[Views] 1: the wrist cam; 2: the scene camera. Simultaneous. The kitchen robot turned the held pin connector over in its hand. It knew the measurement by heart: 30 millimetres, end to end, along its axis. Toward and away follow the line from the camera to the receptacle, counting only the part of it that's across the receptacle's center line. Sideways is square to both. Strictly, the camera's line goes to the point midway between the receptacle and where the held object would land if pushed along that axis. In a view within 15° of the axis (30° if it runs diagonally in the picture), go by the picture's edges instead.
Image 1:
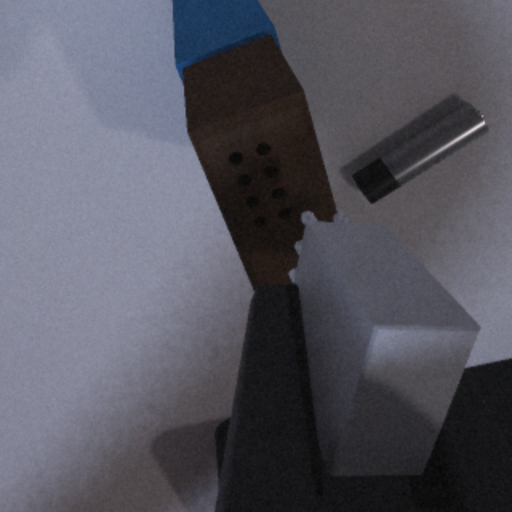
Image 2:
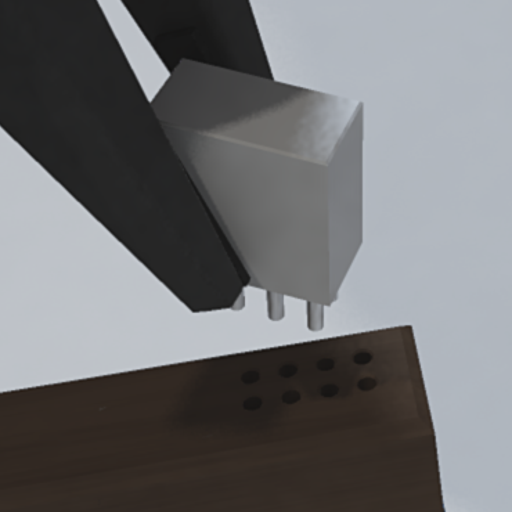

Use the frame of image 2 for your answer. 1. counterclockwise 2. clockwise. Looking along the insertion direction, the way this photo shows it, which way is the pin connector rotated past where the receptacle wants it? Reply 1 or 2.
2
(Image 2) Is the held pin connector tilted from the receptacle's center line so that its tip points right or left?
left
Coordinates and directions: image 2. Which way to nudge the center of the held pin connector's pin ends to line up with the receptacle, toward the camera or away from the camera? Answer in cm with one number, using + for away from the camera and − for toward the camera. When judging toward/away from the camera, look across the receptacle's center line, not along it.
0.43
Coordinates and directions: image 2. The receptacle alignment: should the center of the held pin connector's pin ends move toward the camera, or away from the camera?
away
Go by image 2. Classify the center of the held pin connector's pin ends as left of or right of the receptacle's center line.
left
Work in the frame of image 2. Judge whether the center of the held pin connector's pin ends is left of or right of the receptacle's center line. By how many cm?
left, 0.33 cm
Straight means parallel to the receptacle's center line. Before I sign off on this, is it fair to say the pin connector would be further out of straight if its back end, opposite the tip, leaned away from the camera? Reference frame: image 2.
No
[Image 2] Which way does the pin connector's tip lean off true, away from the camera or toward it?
Away
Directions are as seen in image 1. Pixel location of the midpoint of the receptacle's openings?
(261, 187)
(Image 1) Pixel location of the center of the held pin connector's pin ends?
(313, 260)
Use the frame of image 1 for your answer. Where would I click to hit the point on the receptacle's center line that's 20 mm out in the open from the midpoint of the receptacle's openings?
(281, 255)
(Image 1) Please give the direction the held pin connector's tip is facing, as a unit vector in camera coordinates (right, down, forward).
[-0.08, -0.41, 0.91]
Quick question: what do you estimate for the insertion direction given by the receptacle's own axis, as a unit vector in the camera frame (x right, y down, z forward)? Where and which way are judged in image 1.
[-0.02, -0.54, 0.84]
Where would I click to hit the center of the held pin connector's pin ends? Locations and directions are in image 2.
(264, 295)
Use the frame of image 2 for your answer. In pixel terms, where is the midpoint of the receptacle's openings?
(308, 379)
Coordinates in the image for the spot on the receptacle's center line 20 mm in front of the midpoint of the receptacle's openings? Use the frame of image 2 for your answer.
(286, 266)
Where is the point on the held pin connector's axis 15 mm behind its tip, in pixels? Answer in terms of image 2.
(258, 206)
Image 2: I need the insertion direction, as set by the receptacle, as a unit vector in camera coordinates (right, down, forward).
[0.03, 0.75, 0.66]
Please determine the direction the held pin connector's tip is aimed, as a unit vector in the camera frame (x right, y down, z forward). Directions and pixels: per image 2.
[-0.09, 0.68, 0.72]
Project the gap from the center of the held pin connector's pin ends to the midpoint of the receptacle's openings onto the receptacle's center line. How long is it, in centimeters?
1.96 cm
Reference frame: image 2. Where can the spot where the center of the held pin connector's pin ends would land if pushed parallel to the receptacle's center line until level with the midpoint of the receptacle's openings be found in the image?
(287, 406)
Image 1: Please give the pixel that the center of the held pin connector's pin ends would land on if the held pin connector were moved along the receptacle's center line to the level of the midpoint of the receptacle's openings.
(289, 193)
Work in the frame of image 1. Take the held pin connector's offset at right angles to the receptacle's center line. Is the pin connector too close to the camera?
No.
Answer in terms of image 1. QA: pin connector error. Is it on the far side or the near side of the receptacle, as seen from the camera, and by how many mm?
Far side, 3.1 mm
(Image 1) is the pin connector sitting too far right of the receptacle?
yes
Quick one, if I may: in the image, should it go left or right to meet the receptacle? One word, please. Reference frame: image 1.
left
